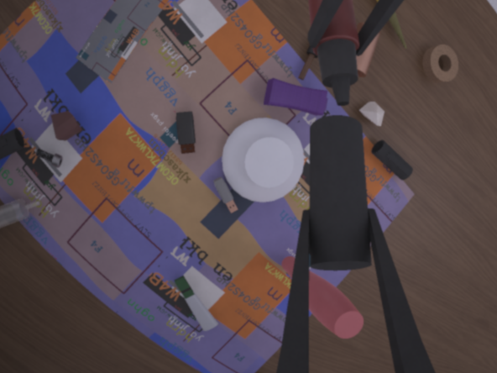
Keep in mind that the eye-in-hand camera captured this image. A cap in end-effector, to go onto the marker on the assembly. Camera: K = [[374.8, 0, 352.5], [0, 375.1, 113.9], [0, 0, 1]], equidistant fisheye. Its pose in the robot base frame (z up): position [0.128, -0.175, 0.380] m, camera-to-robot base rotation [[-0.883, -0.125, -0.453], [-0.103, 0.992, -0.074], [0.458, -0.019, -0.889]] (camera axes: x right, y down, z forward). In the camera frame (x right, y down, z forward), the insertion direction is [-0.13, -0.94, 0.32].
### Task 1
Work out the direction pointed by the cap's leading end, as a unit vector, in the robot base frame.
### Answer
[-0.09, -0.87, -0.48]

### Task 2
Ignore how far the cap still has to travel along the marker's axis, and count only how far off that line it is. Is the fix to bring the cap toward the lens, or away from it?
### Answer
Toward the lens, 4.2 mm.

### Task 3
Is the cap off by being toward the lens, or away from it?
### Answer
Away from the lens, 4.2 mm.

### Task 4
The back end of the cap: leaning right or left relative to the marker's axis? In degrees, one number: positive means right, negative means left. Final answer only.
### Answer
-4

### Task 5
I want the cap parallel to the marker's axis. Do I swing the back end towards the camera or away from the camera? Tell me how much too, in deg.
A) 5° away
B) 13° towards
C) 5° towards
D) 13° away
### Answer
D

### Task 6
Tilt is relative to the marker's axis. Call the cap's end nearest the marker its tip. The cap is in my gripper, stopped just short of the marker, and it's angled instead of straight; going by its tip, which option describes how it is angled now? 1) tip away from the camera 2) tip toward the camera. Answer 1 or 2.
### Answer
1
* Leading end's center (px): (336, 128)
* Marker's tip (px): (343, 103)
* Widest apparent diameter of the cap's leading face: 52 px
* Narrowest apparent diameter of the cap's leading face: 26 px
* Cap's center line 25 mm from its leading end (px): (338, 189)
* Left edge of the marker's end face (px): (337, 104)
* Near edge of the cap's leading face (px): (334, 114)
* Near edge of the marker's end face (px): (343, 101)
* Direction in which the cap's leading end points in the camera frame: [-0.05, -0.85, 0.53]
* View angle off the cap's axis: 60°

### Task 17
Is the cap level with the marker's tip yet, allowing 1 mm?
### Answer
No
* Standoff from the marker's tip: 8.2 mm
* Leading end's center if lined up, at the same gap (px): (345, 124)
